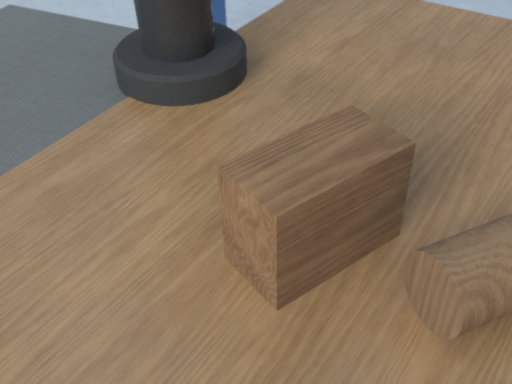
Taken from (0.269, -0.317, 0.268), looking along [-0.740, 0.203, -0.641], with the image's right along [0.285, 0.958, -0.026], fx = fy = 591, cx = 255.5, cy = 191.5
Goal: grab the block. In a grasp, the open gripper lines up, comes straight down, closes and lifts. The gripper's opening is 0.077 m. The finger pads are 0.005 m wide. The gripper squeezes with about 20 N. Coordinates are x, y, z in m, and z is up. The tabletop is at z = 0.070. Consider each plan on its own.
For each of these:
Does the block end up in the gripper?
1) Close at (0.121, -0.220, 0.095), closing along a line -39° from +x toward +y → No.
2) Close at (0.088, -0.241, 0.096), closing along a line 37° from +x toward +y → Yes.
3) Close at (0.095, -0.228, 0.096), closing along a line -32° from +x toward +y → No.
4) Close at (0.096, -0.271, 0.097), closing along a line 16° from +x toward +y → Yes.
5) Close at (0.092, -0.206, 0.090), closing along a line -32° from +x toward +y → No.
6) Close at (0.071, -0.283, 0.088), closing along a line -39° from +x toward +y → No.
